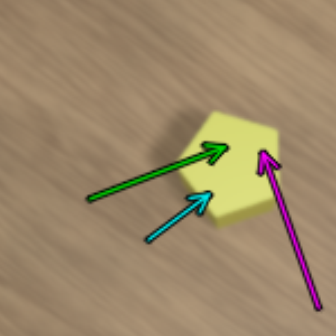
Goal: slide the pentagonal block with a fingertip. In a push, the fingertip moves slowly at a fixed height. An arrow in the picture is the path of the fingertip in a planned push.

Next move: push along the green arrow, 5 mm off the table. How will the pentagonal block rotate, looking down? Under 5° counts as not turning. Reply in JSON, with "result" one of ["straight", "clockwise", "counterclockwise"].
{"result": "clockwise"}
